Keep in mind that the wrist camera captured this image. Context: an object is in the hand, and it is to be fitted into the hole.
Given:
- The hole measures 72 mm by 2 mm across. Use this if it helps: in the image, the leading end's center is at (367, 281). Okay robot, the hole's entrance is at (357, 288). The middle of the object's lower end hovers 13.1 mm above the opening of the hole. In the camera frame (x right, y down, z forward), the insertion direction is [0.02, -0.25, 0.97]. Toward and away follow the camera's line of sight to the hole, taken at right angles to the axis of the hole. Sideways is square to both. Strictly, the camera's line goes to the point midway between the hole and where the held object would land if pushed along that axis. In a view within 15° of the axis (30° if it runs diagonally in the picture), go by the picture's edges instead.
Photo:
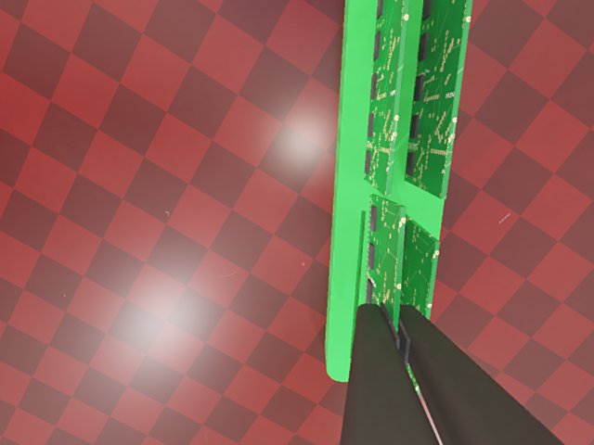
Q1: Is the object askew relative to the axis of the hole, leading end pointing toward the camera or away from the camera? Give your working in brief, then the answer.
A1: Leading end at (367, 281)
20 mm back along its center line: (376, 298)
If it were straight, that would be at (376, 303)
The difference has a component of 4.7 px toward the camera
At about 2.56 px/mm, that's 4.7 / 2.56 = 1.8 mm
Its back end leans asin(1.8 / 20) = 5° that way, so its leading end points away from the camera
Answer: away
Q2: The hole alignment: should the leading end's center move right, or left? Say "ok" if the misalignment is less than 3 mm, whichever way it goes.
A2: left
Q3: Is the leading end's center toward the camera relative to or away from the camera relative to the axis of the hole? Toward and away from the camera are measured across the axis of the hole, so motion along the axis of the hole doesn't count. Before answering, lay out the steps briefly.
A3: Leading end at (367, 281), hole at (357, 288)
Gap along the axis ≈ 13.1 mm
Pushed straight in, it lands at (362, 269)
Its miss has a component of 16.7 px toward the camera
Scale that way ≈ 2.08 px/mm
Offset = 16.7 / 2.08 = 8.0 mm
Answer: toward
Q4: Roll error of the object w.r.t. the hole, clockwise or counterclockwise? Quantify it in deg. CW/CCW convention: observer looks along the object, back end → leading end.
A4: counterclockwise, 1 deg
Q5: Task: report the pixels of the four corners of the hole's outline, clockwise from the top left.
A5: (361, 213), (365, 213), (354, 356), (349, 356)
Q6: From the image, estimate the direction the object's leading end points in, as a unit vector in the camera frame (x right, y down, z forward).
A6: [0.03, -0.15, 0.99]
